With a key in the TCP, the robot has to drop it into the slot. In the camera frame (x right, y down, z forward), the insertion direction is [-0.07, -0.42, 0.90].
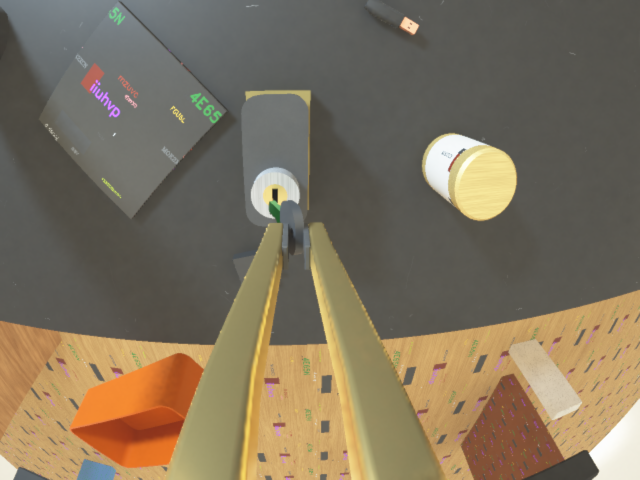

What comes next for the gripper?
Tilt the key's tail end 17° left and 9° to the far side, pivoting on its tip. Shift the key 1.2 mm right and 0.5 mm to the near side. Then slide it straight in.

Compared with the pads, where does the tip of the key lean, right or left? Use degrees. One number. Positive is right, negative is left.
-18
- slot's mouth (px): (275, 195)
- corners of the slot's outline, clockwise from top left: (271, 188), (277, 188), (278, 203), (272, 203)
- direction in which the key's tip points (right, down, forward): [-0.38, -0.31, 0.87]
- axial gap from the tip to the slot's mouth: 17.2 mm
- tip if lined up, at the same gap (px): (273, 206)
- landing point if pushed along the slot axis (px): (272, 196)
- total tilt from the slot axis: 19°
